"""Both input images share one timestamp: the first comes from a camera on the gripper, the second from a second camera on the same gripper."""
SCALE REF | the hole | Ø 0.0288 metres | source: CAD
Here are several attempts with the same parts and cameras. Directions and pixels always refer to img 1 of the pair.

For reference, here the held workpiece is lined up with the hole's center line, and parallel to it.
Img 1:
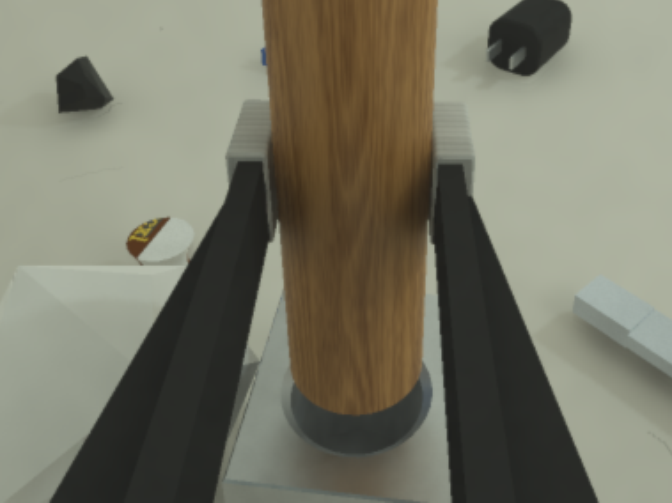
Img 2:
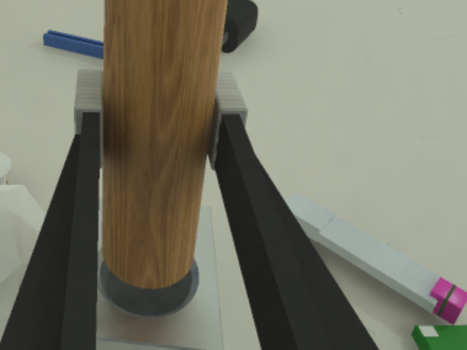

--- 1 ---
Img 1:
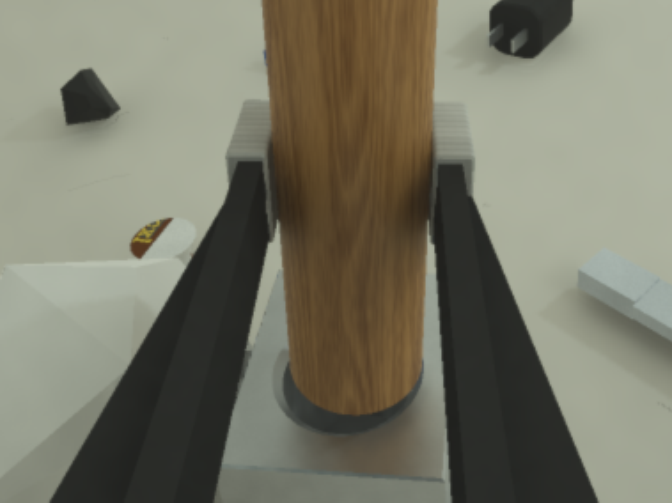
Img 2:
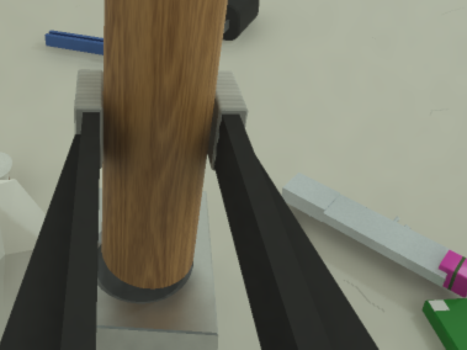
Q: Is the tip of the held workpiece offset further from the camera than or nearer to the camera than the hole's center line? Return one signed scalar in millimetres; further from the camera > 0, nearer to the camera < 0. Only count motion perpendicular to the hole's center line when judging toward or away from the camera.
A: -2
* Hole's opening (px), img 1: (347, 368)

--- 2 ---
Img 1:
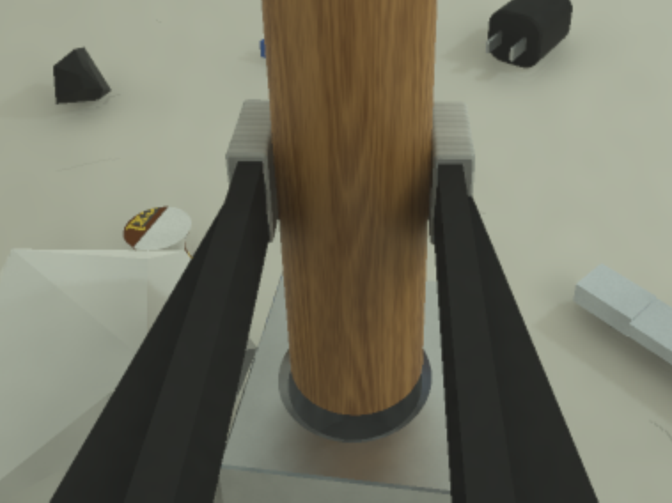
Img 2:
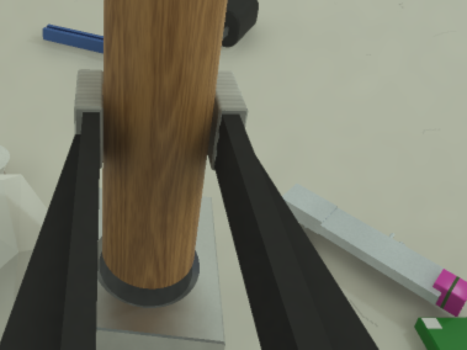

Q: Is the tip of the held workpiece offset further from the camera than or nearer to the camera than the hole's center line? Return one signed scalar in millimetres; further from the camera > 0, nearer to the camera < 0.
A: 0
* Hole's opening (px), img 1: (355, 373)
